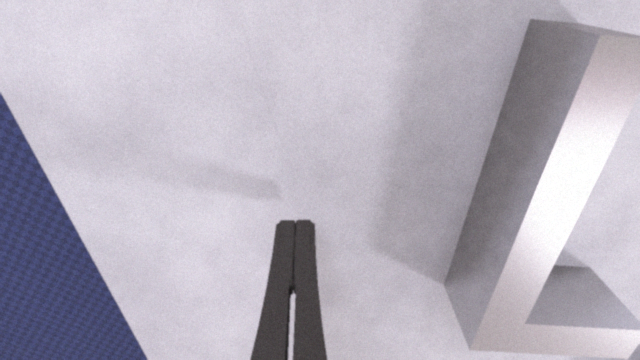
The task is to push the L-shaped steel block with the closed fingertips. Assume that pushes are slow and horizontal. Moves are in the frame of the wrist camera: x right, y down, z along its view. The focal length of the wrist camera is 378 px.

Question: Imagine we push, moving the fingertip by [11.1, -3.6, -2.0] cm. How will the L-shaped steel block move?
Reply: It slides, and turns clockwise by about 40° (seen from above).

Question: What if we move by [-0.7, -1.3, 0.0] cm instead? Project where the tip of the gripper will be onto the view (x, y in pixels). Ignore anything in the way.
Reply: [276, 189]
